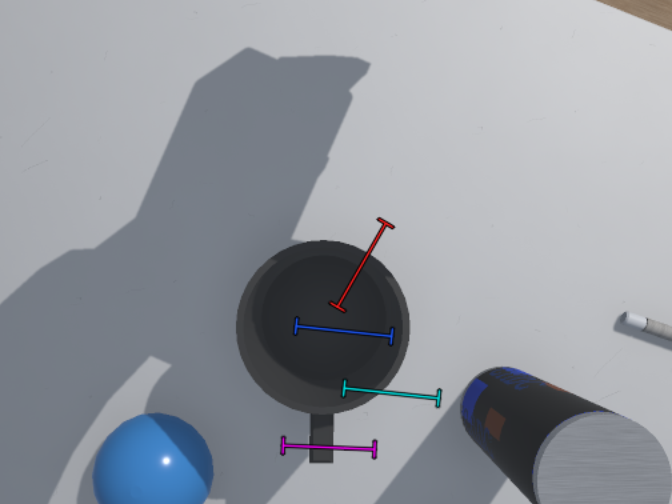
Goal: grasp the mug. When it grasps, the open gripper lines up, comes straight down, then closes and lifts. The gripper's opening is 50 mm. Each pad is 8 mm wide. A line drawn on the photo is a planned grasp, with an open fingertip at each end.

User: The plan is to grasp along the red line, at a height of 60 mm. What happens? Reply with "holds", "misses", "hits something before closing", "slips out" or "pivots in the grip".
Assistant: holds
